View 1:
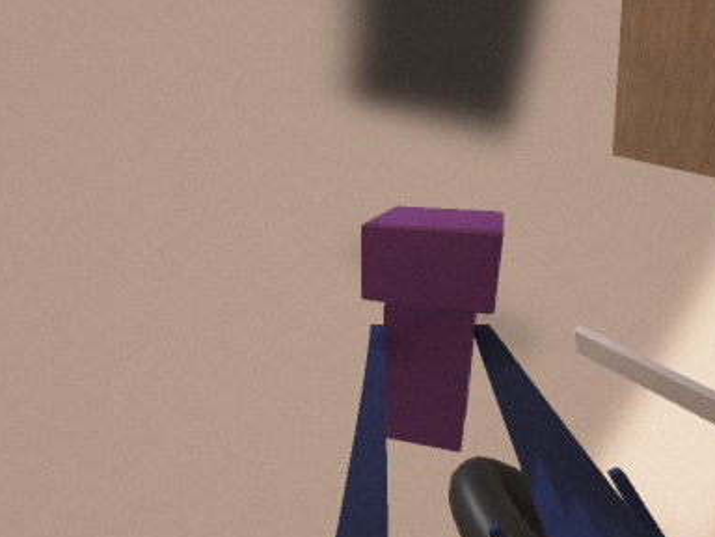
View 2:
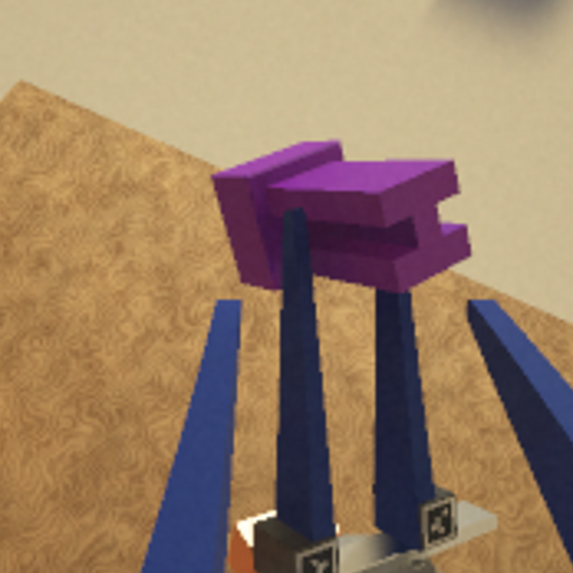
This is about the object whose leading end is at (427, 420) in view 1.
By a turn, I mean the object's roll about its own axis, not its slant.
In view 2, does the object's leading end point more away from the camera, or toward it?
toward

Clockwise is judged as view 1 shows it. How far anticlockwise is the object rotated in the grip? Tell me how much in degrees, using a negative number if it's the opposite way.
-16

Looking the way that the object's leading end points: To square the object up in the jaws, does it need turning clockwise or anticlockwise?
anticlockwise

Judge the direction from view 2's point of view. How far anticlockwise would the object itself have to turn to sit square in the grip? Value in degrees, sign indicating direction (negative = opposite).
-16
